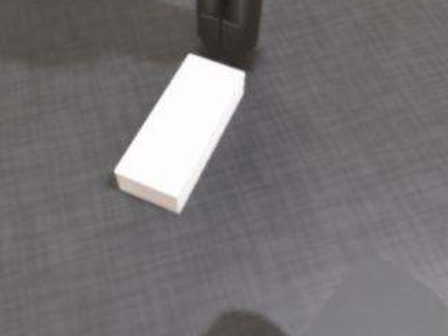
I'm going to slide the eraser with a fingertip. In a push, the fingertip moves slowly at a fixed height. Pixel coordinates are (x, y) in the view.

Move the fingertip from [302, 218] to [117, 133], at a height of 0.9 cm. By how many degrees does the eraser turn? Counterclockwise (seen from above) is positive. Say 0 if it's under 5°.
-64
